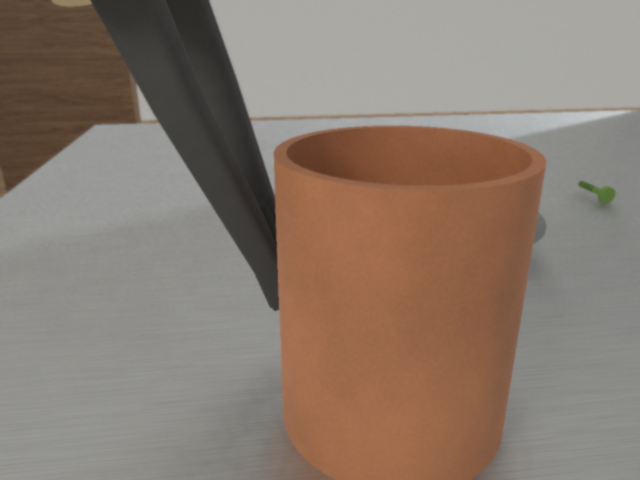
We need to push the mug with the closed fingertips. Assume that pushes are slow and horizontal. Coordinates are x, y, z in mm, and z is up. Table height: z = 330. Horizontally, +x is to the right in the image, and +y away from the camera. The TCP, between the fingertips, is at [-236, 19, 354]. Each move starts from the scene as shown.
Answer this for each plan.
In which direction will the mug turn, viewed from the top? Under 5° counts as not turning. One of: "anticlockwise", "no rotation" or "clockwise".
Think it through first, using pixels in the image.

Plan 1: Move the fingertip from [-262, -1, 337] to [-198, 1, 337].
Center of mass: [405, 301]
Path: [217, 361] to [387, 357]
Looking along the push, its line passes 16 mm left of the center of mass.
Pushing on the left turns it clockwise.
Answer: clockwise

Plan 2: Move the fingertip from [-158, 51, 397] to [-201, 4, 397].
Center of mass: [405, 301]
Path: [476, 167] to [385, 204]
Looking along the push, its line passes 17 mm right of the center of mass.
Pushing on the right turns it counterclockwise.
Answer: anticlockwise

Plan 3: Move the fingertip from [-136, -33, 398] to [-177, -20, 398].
Center of mass: [405, 301]
Path: [637, 245] to [476, 227]
The line of the push goes through the center of mass.
That leaves almost no lever to turn it.
Answer: no rotation

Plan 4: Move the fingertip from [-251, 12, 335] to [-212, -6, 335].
Center of mass: [405, 301]
Path: [251, 346] to [350, 372]
Looking along the push, its line passes 1 mm left of the center of mass.
That leaves almost no lever to turn it.
Answer: no rotation
